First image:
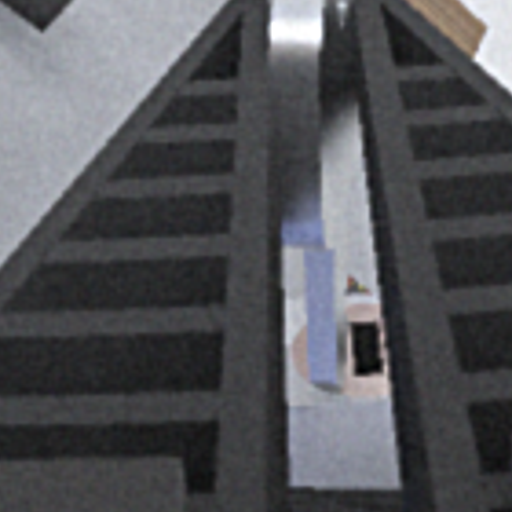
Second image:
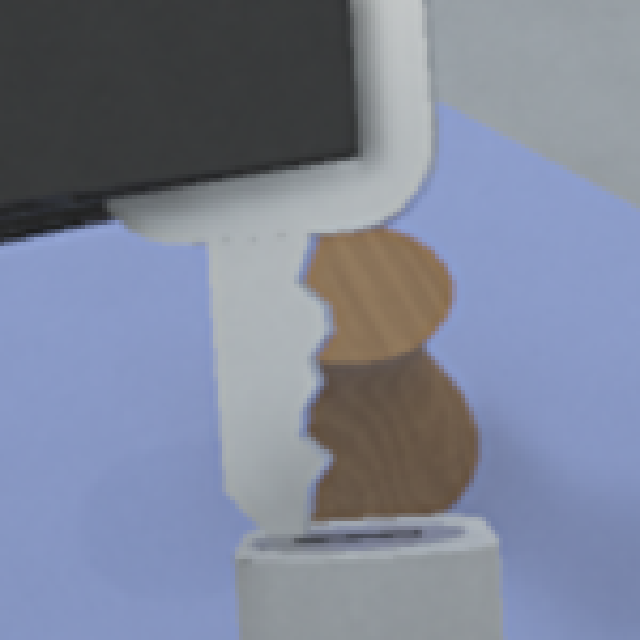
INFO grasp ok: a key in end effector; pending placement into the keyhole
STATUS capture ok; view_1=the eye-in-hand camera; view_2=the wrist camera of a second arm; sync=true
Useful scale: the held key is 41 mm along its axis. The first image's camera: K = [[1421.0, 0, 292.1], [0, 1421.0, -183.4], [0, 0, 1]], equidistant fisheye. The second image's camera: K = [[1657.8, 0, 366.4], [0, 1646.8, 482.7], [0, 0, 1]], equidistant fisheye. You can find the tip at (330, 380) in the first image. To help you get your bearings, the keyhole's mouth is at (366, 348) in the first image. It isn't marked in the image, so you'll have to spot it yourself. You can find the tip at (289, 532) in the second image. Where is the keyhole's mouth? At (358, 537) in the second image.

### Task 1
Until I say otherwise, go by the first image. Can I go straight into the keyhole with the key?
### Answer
No. Twist the key 11.5° counterclockwise, as seen from its tail end. Move the key 3 mm right and 4 mm away from the camera. Then guide it straight in.

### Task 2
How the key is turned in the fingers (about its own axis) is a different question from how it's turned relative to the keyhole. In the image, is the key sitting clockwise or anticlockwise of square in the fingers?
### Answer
clockwise

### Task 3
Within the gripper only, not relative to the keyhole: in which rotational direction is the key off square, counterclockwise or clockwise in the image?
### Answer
Clockwise

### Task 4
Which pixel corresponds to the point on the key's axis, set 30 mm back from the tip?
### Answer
(322, 80)

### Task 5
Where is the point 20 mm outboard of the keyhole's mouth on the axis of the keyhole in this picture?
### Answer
(358, 161)

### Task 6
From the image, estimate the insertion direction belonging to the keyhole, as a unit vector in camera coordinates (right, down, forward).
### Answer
[0.06, 0.95, 0.30]

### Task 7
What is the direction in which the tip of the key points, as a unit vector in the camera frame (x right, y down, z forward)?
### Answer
[0.03, 0.95, 0.30]

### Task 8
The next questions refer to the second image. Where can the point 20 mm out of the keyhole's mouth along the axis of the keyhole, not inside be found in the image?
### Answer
(338, 219)

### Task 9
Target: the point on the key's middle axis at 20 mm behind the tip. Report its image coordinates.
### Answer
(268, 224)

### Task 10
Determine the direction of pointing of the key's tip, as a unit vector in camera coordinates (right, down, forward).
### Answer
[0.06, 0.99, 0.11]

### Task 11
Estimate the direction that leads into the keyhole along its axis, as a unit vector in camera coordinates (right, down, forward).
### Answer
[0.06, 0.99, 0.09]

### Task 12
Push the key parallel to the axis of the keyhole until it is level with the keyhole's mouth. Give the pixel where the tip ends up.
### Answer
(289, 535)

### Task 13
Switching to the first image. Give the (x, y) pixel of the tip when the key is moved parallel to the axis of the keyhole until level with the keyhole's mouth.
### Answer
(330, 382)

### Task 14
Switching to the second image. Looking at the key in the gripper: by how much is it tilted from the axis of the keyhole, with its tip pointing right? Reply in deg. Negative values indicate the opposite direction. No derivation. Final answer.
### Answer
0.1

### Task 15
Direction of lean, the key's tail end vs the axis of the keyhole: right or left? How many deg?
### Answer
left, 0.1°
